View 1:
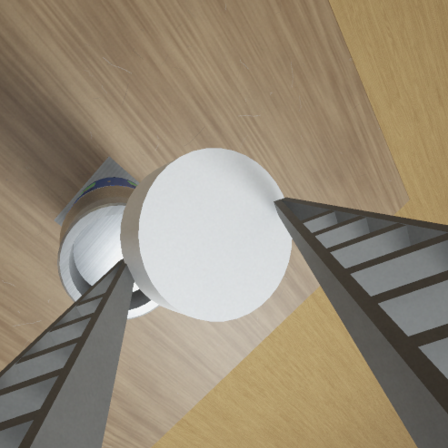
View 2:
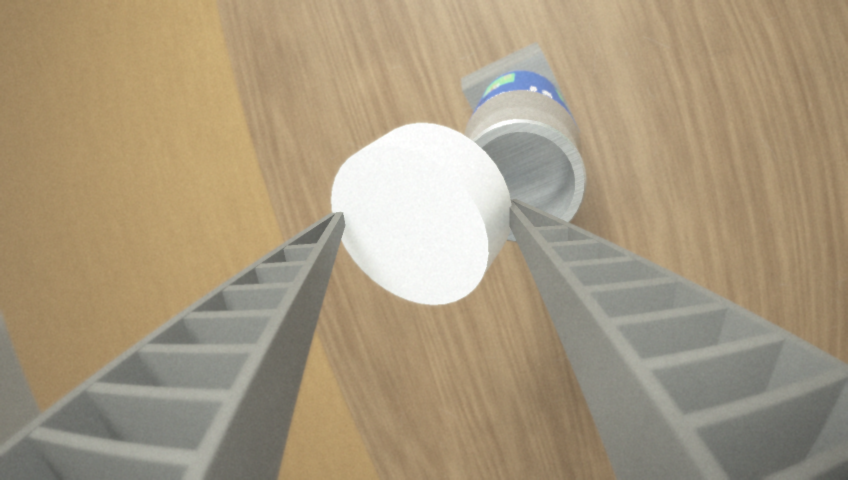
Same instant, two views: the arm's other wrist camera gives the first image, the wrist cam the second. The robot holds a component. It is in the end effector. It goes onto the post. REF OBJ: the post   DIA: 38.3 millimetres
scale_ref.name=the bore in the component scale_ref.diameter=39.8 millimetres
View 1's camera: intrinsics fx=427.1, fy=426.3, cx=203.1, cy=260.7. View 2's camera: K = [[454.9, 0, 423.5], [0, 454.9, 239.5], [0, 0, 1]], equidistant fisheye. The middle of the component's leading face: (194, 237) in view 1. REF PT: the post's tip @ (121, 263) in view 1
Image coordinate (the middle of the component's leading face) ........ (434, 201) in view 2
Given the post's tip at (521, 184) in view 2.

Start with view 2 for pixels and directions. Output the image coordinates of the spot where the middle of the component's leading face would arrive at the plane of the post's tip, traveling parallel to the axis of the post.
(441, 186)
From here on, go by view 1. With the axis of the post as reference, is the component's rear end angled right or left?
right
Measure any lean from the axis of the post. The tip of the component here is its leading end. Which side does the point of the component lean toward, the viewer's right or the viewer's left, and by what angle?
The viewer's left, 14°
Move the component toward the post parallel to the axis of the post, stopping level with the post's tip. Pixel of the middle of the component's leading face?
(187, 231)
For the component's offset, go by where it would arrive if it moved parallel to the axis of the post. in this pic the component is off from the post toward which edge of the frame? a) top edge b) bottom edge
a
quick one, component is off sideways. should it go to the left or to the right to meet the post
to the left
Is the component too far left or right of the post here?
right
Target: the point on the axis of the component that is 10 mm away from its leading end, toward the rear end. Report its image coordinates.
(209, 236)
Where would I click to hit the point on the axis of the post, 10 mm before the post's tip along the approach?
(122, 272)
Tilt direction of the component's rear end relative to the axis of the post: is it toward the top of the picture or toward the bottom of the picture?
up
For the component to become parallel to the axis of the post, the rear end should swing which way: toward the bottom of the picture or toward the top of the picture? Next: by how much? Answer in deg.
11° down
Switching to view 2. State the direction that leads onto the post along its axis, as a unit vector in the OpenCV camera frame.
[0.20, -0.45, 0.87]
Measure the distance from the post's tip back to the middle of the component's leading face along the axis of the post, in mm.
11
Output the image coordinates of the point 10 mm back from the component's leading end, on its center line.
(417, 218)
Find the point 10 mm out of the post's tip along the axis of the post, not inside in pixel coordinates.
(521, 197)
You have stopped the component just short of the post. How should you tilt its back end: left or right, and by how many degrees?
Right, 15°
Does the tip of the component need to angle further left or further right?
Further left
